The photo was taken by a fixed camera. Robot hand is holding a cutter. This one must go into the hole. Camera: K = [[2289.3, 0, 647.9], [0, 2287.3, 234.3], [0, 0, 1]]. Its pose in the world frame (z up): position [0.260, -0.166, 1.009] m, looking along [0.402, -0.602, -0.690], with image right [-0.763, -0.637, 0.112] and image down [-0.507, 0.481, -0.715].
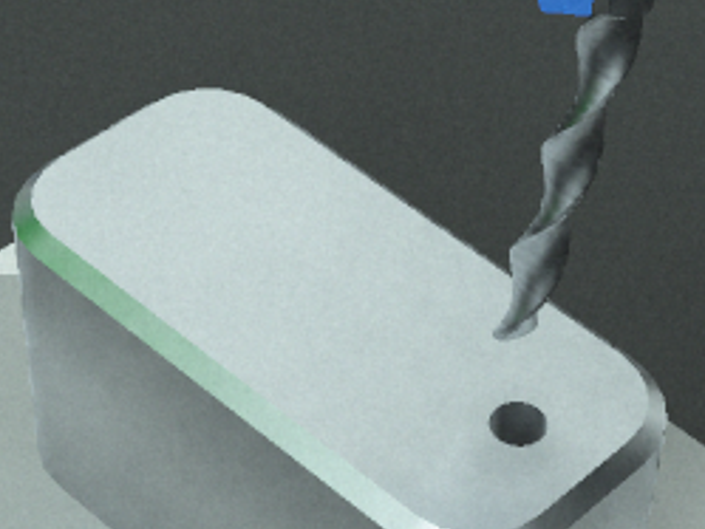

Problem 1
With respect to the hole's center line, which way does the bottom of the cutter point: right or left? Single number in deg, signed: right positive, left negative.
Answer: -8.2
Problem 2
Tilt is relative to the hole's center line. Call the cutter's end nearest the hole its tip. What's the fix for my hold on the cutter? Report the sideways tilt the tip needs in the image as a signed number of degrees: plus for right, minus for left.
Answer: 8.2°
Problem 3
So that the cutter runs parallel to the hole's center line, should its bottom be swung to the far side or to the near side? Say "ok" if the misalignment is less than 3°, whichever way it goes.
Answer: ok
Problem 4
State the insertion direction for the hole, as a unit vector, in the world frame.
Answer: [0.00, 0.00, -1.00]
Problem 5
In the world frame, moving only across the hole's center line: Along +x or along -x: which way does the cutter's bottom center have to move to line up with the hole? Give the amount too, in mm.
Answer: -x, 4.2 mm
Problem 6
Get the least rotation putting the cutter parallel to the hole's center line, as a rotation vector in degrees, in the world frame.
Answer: [-5, 7, 0]
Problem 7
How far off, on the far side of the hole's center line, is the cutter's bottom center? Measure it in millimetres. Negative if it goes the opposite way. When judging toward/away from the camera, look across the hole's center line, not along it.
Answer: 5.3
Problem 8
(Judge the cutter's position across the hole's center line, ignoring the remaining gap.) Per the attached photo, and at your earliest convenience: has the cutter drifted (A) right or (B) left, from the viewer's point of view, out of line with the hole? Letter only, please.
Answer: B
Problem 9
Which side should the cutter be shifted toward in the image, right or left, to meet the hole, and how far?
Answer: Right, 1.2 mm
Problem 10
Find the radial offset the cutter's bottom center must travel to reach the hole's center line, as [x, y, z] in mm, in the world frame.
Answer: [-4.2, 3.5, 0.0]
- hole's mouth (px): (518, 423)
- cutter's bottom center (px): (515, 328)
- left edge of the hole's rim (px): (489, 420)
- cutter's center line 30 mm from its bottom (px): (593, 84)
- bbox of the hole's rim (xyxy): [489, 401, 547, 446]
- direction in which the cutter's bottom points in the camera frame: [-0.25, 0.69, 0.68]
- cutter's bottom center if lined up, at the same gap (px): (524, 373)
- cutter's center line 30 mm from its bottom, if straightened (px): (541, 74)
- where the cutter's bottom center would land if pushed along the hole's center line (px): (510, 379)
